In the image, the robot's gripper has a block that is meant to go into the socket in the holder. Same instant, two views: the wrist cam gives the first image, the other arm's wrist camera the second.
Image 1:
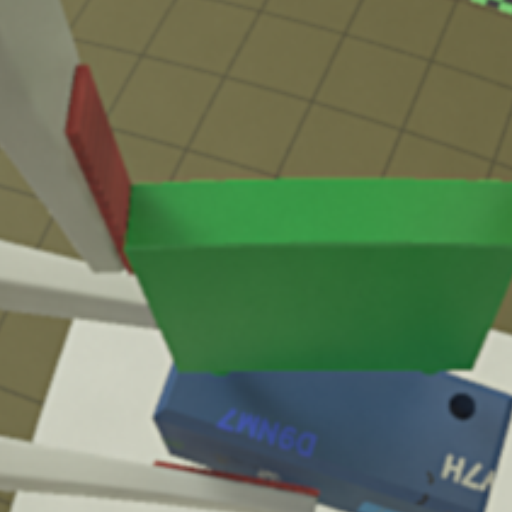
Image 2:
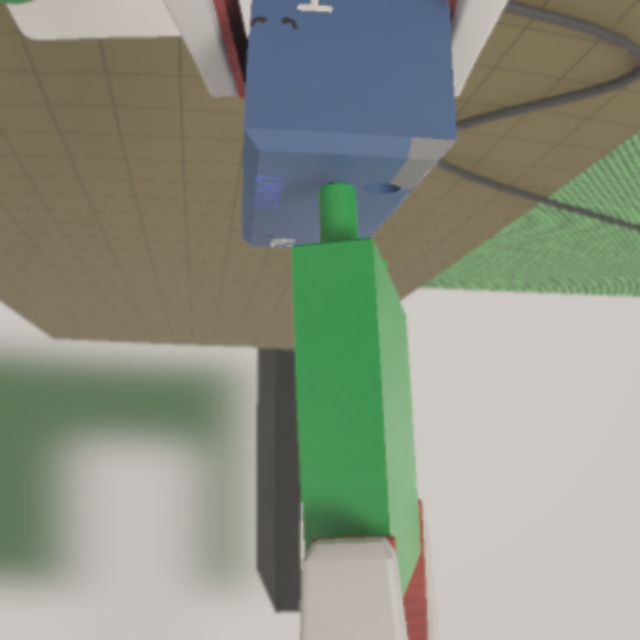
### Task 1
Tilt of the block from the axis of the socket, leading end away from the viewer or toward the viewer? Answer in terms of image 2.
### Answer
away
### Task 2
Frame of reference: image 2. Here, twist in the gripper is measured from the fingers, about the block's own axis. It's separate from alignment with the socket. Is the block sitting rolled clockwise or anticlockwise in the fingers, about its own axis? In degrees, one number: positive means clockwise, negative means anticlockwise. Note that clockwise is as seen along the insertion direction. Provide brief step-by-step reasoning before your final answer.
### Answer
Across its leading end, its midline runs from (342,230) to (372,227)
Square in the fingers, that would run from (342,230) to (372,227)
So it's rolled about 0°
Answer: 0
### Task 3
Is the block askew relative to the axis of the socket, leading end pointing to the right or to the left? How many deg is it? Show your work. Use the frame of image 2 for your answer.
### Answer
Leading end at (357,228)
30 mm back along its center line: (368,406)
If it were straight, that would be at (356,407)
The difference has a component of 11.1 px to the right
At about 6.13 px/mm, that's 11.1 / 6.13 = 1.8 mm
Its tail end leans asin(1.8 / 30) = 3° that way, so its leading end points to the left
Answer: 3 degrees left
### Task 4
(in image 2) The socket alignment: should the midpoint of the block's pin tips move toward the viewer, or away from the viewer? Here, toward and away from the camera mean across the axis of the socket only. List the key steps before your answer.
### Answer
Image 2: leading end at (357,228), socket at (360,218)
Image 1: leading end at (325,363), socket at (366,374)
Let g be the gap along the axis, d the offset away from image 2's camera, and s the offset to the right in image 2
s ≈ -0.4 mm
In image 2 it looks 1.7 mm out along the axis: 0.97 g + 0.23 d = 1.7
In image 1 it looks -8.1 mm across the axis (right is positive): 0.96 d - 0.27 s = -8.1
Solving: g = 3.8 mm, d = -8.6 mm
Answer: away
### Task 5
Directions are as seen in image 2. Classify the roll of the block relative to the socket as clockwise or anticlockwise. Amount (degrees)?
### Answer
18 degrees anticlockwise
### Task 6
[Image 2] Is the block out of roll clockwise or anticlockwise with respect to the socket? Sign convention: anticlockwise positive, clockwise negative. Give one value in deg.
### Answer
18
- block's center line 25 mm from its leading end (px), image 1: (324,310)
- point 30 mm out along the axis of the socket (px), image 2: (359,384)
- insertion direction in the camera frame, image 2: [0.01, -0.99, 0.15]
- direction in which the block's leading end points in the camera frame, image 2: [-0.05, -0.97, 0.24]
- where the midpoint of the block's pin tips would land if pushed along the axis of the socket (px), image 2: (357,207)
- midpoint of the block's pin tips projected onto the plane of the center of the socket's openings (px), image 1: (323,369)
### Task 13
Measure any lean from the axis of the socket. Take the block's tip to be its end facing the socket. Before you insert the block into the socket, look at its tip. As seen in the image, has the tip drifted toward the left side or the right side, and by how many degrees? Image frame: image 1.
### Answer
The right side, 6 degrees
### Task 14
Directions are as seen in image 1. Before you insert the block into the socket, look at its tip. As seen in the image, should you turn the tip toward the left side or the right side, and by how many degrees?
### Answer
The left side, 6 degrees
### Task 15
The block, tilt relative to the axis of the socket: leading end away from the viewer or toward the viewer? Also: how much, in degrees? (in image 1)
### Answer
2 degrees toward
